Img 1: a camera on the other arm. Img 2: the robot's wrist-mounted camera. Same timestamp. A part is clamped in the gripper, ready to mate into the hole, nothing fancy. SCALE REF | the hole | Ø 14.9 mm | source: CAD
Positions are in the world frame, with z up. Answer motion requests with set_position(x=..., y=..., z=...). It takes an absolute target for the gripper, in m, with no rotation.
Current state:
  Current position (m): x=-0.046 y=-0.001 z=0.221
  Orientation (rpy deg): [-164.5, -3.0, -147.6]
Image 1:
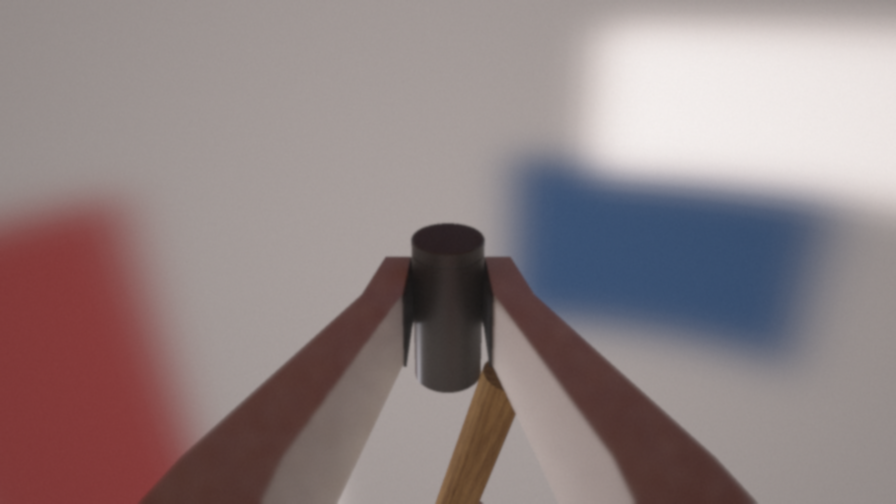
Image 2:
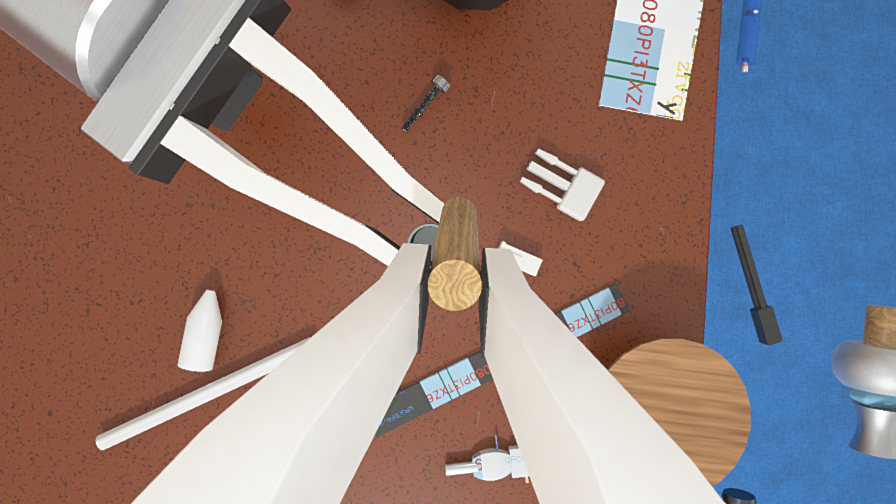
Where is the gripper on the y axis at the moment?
-0.001 m
